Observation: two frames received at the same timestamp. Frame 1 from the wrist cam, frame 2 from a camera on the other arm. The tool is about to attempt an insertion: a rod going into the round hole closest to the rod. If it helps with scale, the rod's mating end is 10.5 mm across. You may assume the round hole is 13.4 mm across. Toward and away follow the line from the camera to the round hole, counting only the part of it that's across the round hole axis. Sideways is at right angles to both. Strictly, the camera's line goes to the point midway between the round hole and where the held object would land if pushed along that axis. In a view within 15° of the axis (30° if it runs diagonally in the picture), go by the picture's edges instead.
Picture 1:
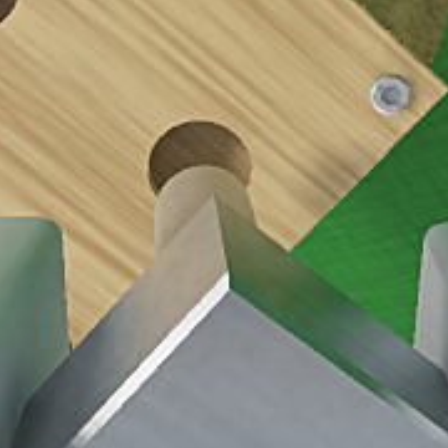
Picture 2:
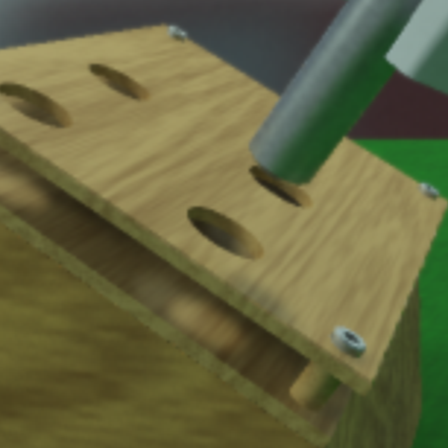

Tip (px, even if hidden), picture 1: [203, 206]
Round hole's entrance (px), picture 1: [200, 170]
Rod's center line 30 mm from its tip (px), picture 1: [225, 362]
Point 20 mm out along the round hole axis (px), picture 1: [188, 236]
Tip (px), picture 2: [275, 167]
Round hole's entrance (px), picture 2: [225, 232]
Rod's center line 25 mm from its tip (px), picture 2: [380, 23]
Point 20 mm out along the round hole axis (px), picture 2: [296, 122]
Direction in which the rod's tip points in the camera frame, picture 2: [-0.44, 0.73, 0.52]
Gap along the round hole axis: 13.0 mm
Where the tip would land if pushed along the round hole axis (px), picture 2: [230, 237]
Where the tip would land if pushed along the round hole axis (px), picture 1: [208, 168]

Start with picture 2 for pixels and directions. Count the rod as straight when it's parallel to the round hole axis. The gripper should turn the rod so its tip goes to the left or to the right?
So the tip goes to the right.

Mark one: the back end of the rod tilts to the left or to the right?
right

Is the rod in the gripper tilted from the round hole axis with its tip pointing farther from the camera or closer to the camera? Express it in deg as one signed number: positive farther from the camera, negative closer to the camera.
+5.7

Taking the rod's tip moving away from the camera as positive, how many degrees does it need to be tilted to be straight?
-5.7°

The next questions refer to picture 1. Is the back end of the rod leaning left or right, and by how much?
Right, 6.4°
